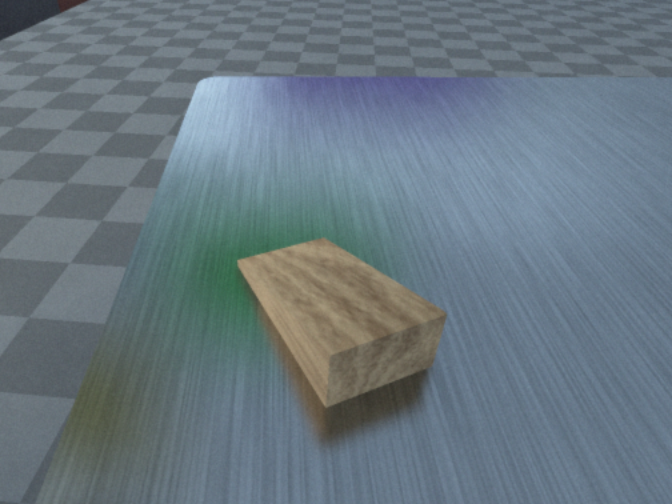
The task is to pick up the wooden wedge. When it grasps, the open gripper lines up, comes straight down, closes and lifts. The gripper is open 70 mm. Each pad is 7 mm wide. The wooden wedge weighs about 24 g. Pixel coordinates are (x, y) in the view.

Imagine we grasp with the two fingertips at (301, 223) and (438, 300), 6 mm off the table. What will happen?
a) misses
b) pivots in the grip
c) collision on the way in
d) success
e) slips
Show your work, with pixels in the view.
Way in: clear.
The fingers overlap it by 1 mm from their tips.
They meet a corner or a slope.
That's too steep for friction to hold.
Answer: e
